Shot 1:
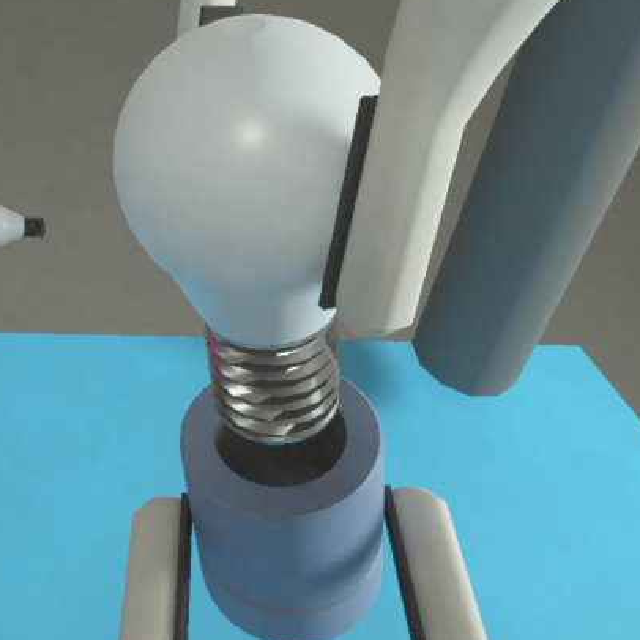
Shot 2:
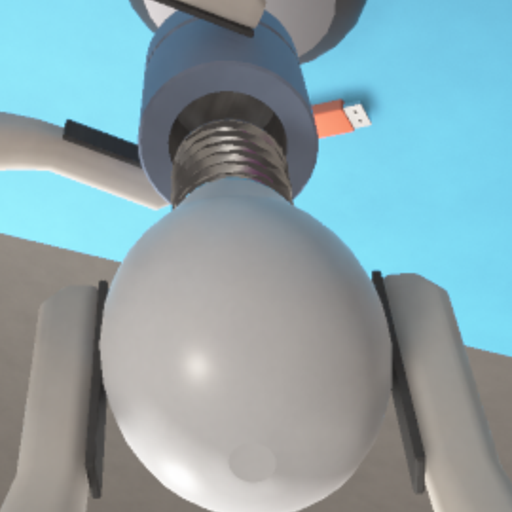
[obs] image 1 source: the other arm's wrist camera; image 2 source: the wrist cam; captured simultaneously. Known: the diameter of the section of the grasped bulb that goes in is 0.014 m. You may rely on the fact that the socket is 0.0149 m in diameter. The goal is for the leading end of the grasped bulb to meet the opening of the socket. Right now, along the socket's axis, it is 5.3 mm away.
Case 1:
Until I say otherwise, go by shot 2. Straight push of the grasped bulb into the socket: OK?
Yes. It's lined up and straight, so push it straight in.
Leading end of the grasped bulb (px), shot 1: (276, 396)
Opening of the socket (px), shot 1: (279, 430)
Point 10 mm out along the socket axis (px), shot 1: (273, 365)
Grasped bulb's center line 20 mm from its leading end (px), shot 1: (263, 248)
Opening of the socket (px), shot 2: (227, 145)
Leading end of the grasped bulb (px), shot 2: (229, 168)
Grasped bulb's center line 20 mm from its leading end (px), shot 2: (237, 274)
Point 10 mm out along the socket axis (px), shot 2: (231, 189)
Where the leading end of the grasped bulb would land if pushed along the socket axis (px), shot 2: (227, 145)
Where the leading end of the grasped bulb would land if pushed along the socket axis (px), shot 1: (279, 430)
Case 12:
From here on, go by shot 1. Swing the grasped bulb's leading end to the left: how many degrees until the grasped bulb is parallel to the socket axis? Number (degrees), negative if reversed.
0
